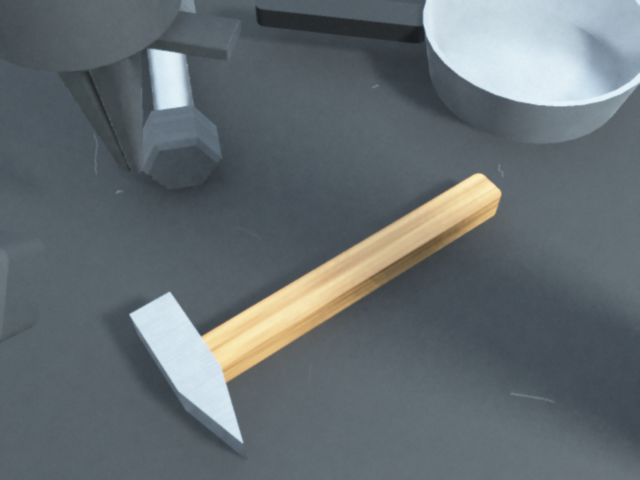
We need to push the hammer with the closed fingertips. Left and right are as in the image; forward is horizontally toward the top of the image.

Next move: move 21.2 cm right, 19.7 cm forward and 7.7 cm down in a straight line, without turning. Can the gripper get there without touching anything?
No
